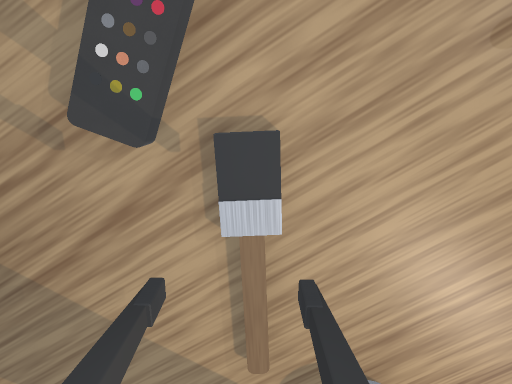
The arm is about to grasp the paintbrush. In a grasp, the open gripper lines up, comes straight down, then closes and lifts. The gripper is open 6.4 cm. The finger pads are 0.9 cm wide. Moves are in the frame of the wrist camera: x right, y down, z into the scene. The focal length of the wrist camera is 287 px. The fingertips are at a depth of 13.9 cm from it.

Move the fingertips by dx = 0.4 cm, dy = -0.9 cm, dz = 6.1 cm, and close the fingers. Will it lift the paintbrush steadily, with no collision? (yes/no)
no
